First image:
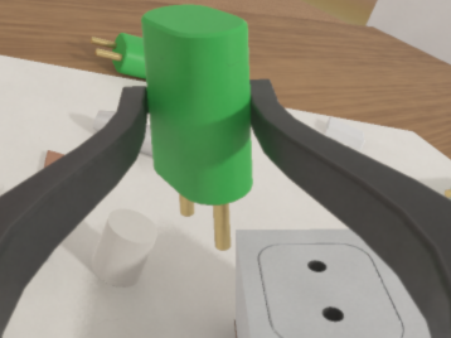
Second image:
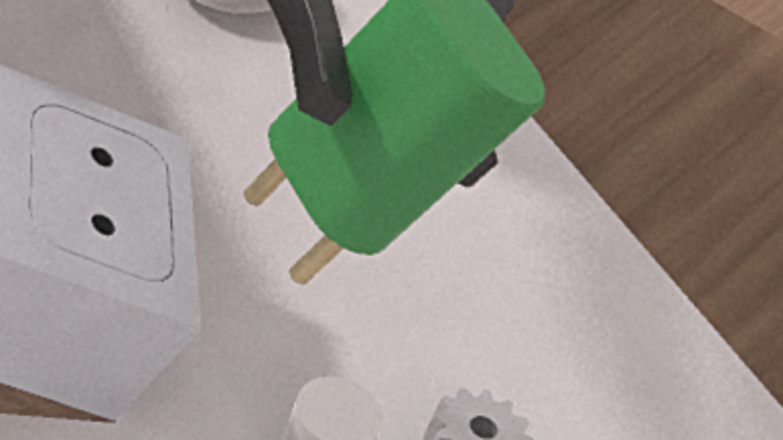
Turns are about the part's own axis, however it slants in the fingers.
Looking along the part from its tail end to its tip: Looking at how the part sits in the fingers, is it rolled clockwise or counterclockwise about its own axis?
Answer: counterclockwise

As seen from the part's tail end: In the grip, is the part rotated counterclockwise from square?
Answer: yes

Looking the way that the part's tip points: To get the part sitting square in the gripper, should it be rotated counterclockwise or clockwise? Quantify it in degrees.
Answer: clockwise, 29°
